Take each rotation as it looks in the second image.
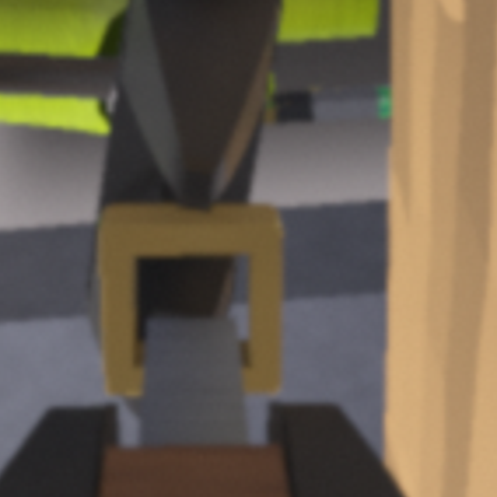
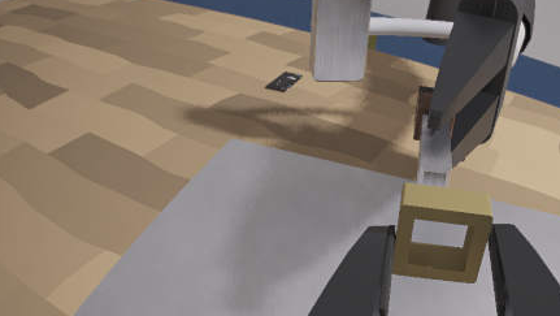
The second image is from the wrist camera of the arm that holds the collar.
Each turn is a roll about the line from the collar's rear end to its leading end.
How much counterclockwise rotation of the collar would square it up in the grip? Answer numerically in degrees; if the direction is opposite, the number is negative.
10
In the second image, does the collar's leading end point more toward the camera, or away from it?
Away
